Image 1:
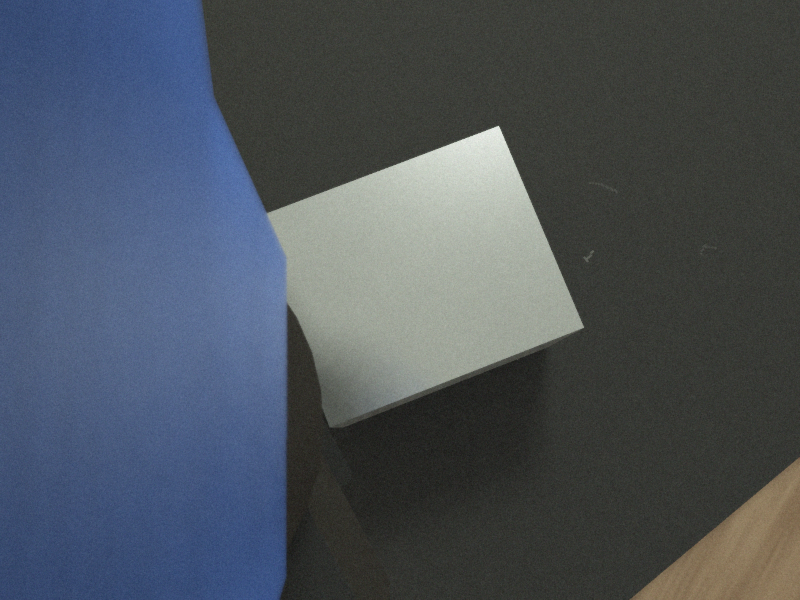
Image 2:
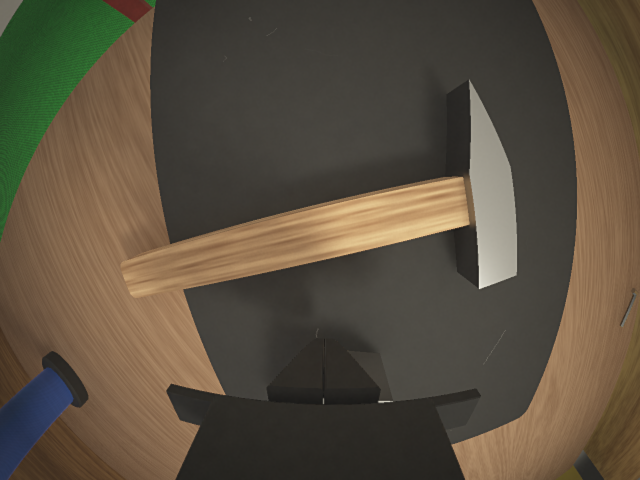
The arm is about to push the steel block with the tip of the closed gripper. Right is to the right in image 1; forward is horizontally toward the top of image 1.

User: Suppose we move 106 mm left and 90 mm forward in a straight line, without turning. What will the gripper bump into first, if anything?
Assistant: The hammer
